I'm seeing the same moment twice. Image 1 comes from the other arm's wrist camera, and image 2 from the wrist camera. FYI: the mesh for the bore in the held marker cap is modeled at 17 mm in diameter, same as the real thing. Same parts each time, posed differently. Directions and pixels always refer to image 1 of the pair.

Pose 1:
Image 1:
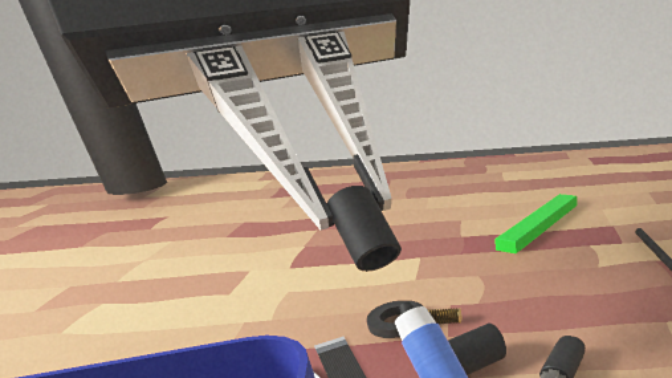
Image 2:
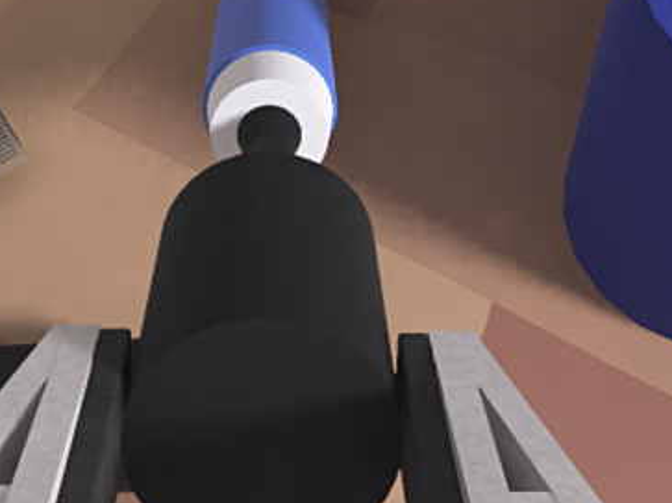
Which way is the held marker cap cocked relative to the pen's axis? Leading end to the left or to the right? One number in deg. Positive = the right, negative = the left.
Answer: 0
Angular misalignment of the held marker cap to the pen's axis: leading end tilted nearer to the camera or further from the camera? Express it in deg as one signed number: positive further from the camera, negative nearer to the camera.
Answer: 0
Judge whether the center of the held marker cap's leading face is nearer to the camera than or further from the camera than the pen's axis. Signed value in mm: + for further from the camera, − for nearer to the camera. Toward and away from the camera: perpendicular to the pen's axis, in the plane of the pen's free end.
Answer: 0.0
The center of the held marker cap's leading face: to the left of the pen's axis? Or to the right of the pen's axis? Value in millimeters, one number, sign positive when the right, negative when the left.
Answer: -0.1
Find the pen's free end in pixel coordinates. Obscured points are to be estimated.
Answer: (404, 304)

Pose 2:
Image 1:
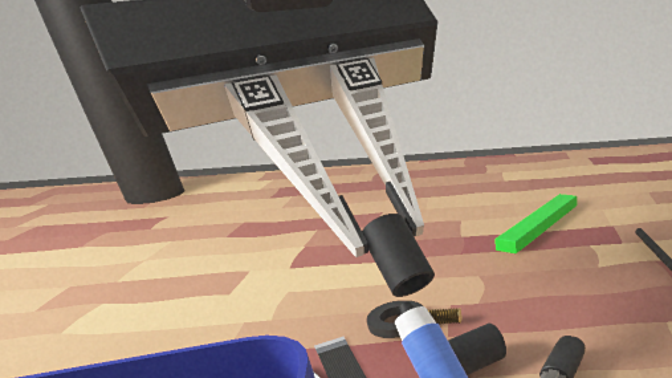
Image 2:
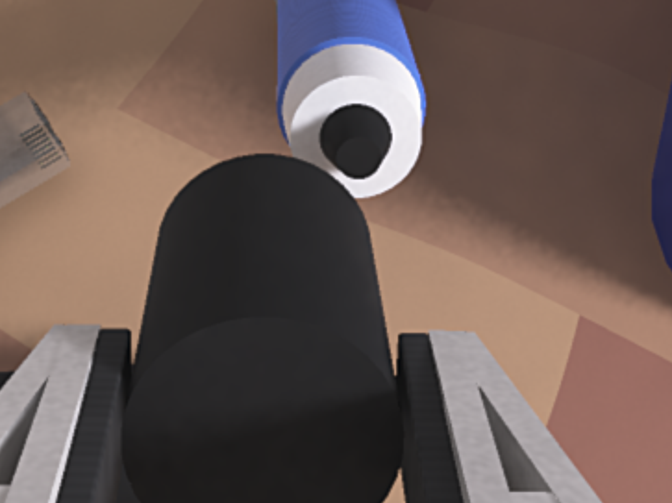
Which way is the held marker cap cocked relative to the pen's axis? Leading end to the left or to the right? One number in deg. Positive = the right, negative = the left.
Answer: 0
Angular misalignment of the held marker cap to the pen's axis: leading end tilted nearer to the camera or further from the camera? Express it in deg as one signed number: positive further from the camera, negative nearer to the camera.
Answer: 1
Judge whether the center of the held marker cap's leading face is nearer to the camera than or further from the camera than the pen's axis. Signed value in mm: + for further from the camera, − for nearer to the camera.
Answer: 8.3
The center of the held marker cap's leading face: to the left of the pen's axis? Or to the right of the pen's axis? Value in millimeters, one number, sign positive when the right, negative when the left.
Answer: 7.7
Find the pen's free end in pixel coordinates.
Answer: (404, 304)

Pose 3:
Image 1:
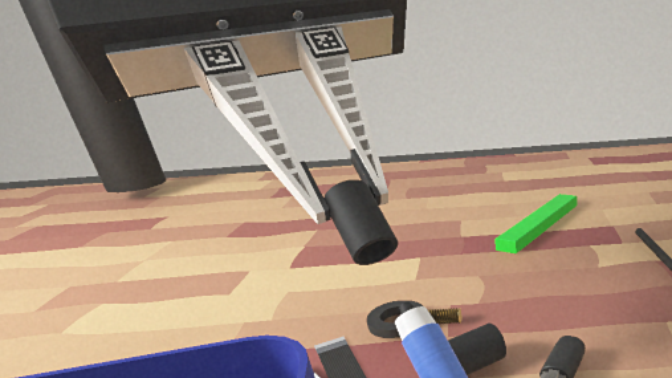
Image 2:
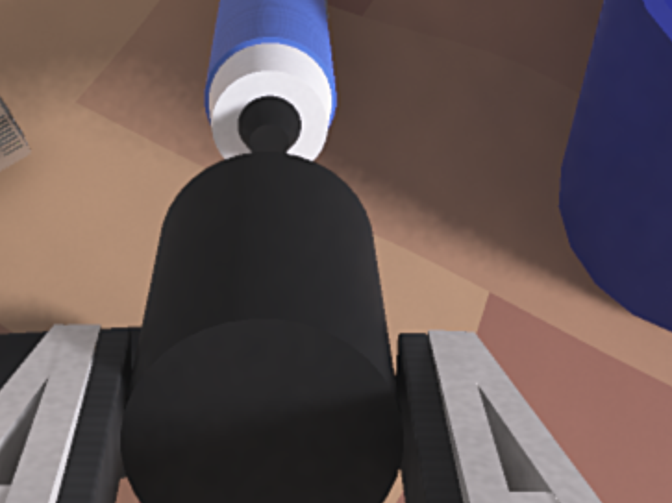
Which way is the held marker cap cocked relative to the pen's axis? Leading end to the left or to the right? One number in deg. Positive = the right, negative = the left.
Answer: 0
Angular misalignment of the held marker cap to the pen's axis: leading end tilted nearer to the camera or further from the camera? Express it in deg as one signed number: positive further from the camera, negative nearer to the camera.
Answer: 0
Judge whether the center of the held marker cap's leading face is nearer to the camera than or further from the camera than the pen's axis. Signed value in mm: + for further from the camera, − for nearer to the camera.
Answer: 0.0
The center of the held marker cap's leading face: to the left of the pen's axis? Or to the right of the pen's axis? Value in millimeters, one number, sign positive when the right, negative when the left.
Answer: 0.0
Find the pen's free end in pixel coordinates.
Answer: (404, 304)

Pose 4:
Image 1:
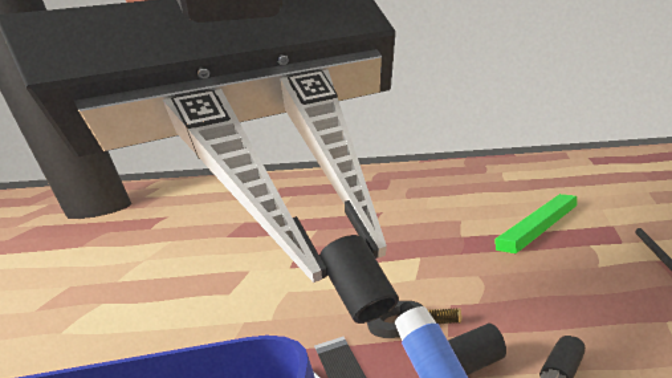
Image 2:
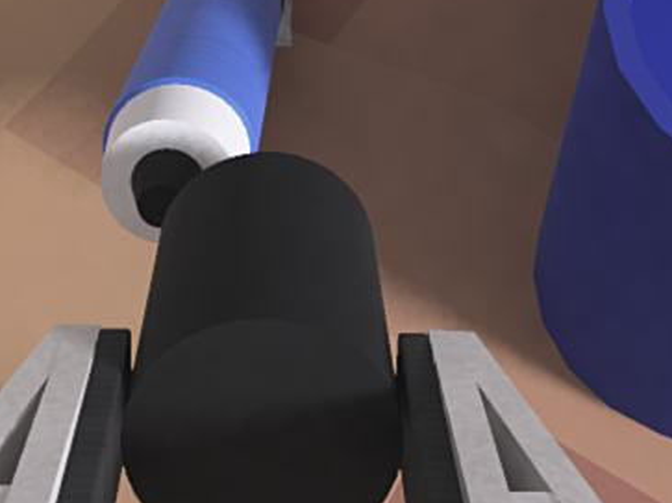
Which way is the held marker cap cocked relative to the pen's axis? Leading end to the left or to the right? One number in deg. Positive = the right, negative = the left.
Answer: 3
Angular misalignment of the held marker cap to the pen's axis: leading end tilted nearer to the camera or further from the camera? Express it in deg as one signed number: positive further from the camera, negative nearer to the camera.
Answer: 1
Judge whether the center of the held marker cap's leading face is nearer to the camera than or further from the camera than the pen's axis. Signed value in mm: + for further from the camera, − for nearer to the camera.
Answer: -0.2
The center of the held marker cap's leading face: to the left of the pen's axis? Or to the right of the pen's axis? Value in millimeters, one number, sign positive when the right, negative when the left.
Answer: -11.1
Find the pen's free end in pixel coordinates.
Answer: (404, 304)

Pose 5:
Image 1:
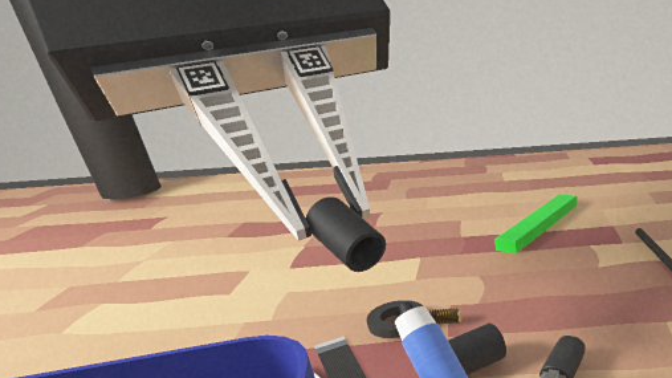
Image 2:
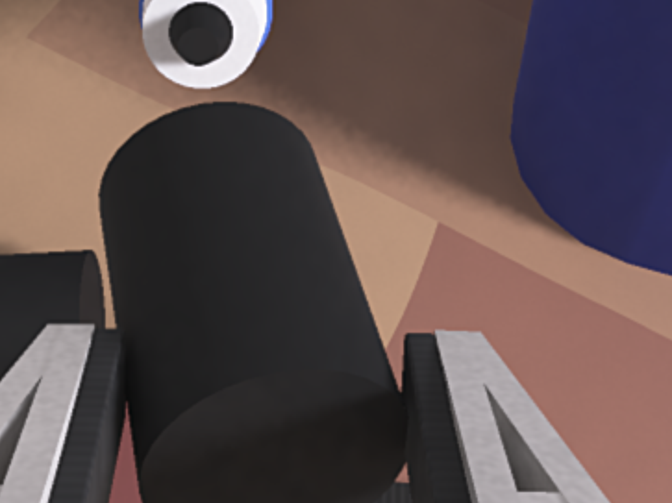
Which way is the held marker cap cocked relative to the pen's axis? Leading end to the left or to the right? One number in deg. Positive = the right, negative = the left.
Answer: 16
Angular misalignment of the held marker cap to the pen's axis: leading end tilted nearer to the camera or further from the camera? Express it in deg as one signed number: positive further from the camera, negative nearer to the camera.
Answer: -14
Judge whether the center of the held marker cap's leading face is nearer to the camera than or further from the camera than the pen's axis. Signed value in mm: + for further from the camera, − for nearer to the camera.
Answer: 3.2
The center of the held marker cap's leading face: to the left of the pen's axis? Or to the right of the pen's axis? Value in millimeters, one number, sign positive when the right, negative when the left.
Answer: -3.9
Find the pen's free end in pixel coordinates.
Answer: (404, 304)

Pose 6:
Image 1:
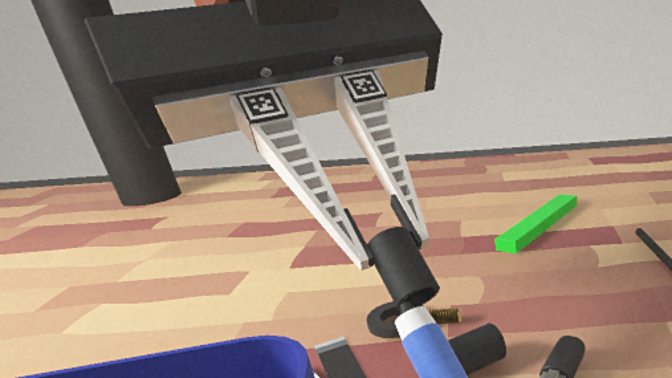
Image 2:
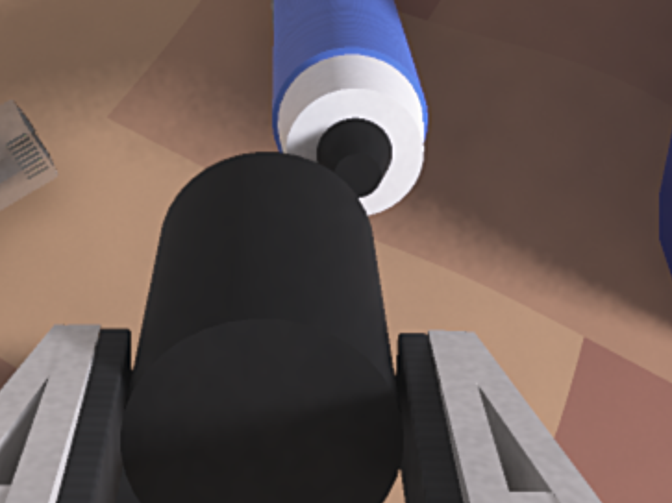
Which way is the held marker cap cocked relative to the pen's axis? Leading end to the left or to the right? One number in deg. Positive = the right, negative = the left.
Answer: 0
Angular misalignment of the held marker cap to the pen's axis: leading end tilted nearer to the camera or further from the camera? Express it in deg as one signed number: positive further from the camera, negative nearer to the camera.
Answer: 0
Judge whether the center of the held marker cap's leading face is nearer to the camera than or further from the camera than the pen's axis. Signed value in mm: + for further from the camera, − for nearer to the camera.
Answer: 8.8
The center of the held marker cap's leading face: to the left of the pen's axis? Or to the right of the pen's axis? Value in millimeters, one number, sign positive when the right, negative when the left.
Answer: 6.7
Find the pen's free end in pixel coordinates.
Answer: (404, 304)
